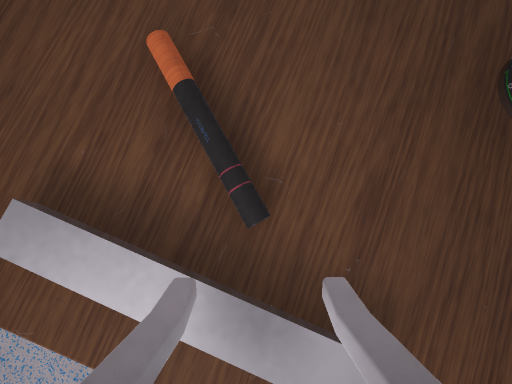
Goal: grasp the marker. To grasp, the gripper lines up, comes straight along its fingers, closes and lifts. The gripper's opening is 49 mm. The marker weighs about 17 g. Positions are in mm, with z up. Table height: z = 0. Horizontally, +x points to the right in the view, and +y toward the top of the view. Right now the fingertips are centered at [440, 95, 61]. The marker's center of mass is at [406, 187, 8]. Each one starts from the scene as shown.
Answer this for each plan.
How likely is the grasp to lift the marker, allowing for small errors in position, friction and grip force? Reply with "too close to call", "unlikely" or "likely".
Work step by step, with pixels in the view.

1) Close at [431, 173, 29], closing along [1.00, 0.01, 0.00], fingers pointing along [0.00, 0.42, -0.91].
Open fingertips: [199, 132] and [288, 131]
Their height above the table: 29 mm
Way in: clear.
Between the pads: nothing. They close 12 mm short of it.
Answer: unlikely

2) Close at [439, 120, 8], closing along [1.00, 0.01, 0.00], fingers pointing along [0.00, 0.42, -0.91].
Open fingertips: [217, 230] and [300, 230]
Their height above the table: 8 mm
Way in: clear.
The fingers overlap it by 4 mm from their tips.
They only catch its edge, so the first finger pushes it aside.
Answer: unlikely

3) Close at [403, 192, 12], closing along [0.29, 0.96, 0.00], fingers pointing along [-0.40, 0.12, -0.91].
Open fingertips: [188, 149] and [213, 79]
Their height above the table: 12 mm
Way in: clear.
The fingers overlap it by 7 mm from their tips.
They meet a corner or a slope.
That's too steep for friction to hold.
Answer: unlikely

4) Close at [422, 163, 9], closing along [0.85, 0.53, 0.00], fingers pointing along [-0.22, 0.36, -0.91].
Open fingertips: [195, 180] and [263, 140]
Their height above the table: 9 mm
Way in: clear.
The fingers overlap it by 10 mm from their tips.
Width at the pads: 15 mm
Once gripped, the pads press on it head-on.
Weight: about 17 g
Center of mass: [205, 124]
The pads can hold that.
Answer: likely

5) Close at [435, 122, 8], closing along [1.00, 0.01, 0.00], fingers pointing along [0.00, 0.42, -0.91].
Open fingertips: [210, 228] and [293, 227]
Their height above the table: 8 mm
Way in: clear.
The fingers overlap it by 6 mm from their tips.
They only catch its edge, so the first finger pushes it aside.
Answer: unlikely

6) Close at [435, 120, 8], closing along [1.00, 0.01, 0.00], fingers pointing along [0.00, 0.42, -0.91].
Open fingertips: [210, 230] and [293, 229]
Their height above the table: 8 mm
Way in: clear.
The fingers overlap it by 5 mm from their tips.
They meet a corner or a slope.
That's too steep for friction to hold.
Answer: unlikely
